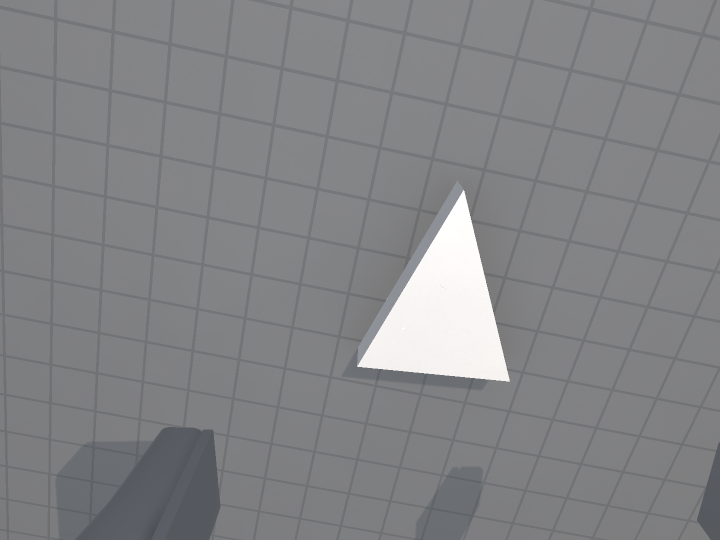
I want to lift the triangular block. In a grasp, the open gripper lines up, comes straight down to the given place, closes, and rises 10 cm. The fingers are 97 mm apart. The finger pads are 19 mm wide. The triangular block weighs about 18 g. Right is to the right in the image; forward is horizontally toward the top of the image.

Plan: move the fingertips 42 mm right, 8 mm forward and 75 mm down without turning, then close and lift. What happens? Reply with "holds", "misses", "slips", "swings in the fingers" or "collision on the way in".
collision on the way in
